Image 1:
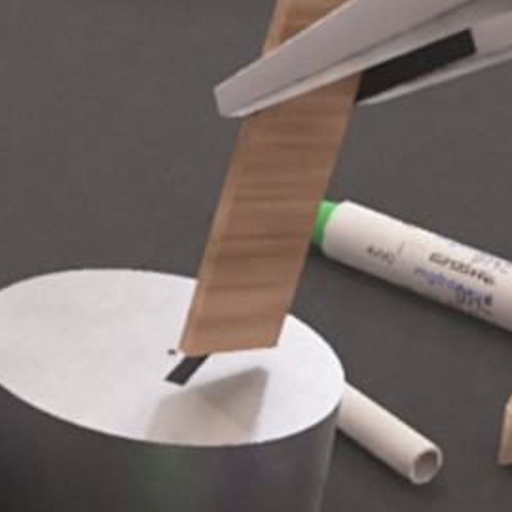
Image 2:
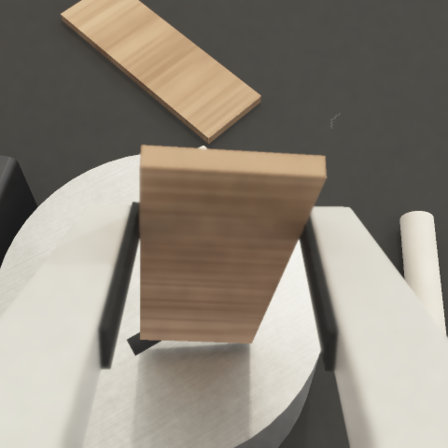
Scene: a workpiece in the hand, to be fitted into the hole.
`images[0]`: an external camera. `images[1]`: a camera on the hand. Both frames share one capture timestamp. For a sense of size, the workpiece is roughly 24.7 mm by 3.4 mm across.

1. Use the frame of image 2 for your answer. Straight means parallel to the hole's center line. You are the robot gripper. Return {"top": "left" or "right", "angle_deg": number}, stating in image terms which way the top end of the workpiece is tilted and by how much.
{"top": "right", "angle_deg": 5}

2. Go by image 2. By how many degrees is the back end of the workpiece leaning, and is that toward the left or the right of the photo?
5°, toward the right.

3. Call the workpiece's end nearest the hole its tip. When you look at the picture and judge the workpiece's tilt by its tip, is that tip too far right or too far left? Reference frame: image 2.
The tip is too far left.

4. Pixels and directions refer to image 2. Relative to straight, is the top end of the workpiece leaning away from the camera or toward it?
It leans 4 degrees toward the camera.

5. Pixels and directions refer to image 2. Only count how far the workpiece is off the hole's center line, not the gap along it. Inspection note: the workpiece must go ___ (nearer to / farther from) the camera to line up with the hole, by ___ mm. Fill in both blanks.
Farther from, 5.7 mm

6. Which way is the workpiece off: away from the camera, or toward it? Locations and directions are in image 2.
toward

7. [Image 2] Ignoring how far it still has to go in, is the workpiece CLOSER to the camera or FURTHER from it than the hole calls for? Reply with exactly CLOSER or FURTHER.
CLOSER

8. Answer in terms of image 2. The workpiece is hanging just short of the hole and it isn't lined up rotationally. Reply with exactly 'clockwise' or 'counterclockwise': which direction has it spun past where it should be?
clockwise

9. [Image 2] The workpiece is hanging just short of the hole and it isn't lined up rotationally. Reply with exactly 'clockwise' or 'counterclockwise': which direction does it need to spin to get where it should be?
counterclockwise

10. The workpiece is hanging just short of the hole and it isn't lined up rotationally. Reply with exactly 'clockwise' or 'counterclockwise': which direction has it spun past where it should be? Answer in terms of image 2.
clockwise

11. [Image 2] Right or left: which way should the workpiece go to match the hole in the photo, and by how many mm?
Left, 3.1 mm

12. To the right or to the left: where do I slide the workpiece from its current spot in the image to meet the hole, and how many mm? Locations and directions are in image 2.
To the left, 3.1 mm

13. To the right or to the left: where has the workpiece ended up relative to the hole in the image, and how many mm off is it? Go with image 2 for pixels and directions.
To the right, 3.1 mm
